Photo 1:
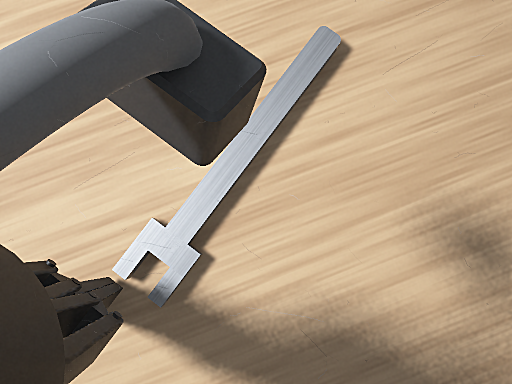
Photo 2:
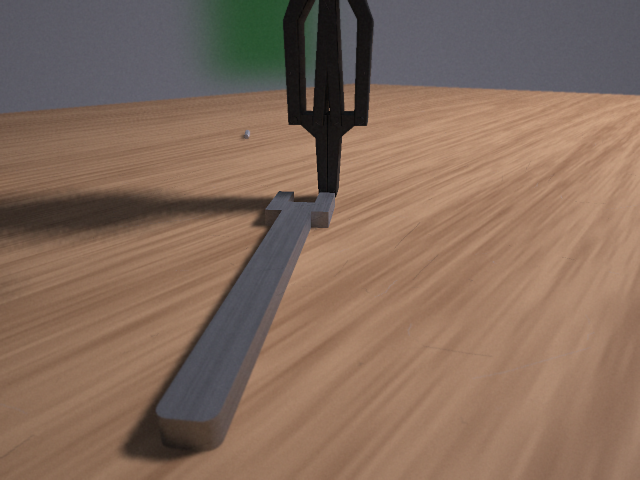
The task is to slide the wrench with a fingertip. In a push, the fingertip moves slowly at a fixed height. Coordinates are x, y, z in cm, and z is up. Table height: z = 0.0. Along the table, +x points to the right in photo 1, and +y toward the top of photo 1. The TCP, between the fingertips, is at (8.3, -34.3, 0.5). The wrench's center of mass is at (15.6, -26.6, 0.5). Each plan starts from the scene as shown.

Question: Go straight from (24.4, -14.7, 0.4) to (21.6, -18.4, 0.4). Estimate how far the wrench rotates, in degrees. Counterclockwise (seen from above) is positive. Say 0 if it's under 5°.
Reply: 0

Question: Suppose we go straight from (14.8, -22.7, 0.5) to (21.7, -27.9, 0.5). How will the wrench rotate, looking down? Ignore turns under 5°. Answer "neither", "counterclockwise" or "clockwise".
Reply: clockwise

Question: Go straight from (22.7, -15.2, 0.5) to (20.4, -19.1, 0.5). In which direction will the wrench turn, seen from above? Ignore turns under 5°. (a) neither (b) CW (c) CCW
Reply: a

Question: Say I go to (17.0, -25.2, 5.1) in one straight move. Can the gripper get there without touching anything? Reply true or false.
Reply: false

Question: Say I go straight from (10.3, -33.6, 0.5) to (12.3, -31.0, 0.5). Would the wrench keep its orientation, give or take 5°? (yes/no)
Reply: yes

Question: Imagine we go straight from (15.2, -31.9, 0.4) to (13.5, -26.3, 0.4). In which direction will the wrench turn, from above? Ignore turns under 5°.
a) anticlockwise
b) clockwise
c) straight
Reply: b

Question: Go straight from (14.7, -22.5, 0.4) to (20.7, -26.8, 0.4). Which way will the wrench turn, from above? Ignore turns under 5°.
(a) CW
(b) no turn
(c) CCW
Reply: a

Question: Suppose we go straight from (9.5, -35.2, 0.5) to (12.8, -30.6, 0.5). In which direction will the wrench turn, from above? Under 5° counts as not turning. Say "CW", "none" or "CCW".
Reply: none

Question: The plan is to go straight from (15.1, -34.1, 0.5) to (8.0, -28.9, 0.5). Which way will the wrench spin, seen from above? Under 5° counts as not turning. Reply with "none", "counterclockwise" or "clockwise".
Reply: clockwise

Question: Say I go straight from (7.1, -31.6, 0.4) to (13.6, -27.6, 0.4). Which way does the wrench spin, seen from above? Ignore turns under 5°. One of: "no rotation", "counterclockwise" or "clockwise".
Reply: no rotation

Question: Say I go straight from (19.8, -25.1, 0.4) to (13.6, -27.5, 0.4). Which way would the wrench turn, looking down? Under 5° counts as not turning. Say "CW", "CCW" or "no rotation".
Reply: no rotation
